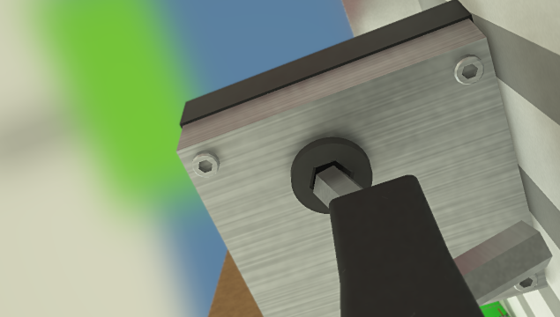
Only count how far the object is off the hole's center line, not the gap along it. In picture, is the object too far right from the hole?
No
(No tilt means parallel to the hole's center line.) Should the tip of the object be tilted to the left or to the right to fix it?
The tip should be tilted to the right.
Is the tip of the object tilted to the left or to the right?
The tip is tilted to the left.
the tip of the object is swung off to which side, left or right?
left
